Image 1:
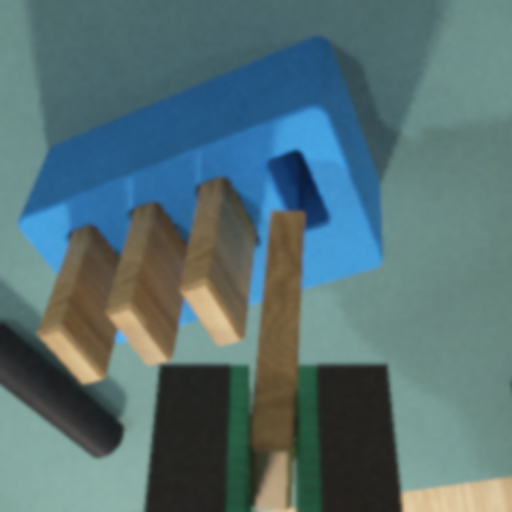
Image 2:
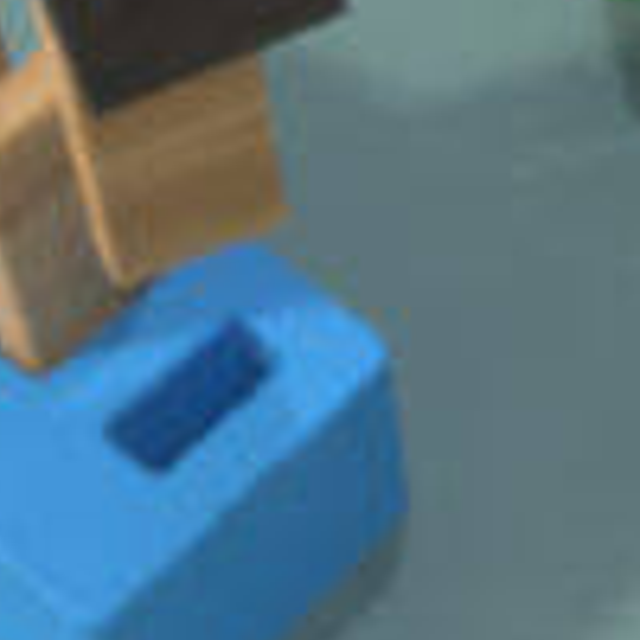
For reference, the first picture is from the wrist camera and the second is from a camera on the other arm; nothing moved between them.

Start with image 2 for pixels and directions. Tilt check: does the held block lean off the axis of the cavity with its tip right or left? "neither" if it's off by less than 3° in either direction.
neither
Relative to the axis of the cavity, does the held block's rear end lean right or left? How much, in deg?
0°
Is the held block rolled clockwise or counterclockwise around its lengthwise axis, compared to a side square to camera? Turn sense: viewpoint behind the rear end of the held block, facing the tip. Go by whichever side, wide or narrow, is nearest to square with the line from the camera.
Counterclockwise
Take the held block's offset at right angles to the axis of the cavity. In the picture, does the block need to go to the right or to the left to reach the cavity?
It needs to go to the left.
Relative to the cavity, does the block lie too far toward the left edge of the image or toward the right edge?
It lies too far toward the right edge.
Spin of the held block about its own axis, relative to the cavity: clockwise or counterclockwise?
Clockwise
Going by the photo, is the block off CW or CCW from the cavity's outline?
It's off 24° CW.
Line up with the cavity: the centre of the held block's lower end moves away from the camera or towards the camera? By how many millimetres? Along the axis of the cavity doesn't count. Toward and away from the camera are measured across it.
Towards, 1.9 mm
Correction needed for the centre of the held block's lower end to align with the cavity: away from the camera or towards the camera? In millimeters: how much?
Towards, 1.9 mm
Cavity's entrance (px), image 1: [298, 192]
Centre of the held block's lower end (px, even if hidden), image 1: [287, 245]
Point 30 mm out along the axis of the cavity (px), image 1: [291, 298]
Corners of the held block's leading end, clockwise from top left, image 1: [274, 211], [300, 212], [298, 277], [274, 276]
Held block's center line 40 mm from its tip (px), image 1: [274, 425]
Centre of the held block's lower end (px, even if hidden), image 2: [193, 235]
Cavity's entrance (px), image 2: [197, 392]
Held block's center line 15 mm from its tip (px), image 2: [169, 122]
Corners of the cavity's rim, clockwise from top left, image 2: [100, 430], [234, 310], [292, 355], [158, 476]
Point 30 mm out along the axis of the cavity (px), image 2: [147, 185]
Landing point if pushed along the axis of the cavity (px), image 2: [222, 368]
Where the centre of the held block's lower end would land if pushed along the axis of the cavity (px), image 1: [292, 178]
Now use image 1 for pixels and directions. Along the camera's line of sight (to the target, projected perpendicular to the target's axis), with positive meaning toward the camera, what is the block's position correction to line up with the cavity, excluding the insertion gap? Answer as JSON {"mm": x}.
{"mm": -2.9}
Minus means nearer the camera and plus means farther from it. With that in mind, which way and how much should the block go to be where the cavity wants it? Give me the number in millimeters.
+2.9 mm
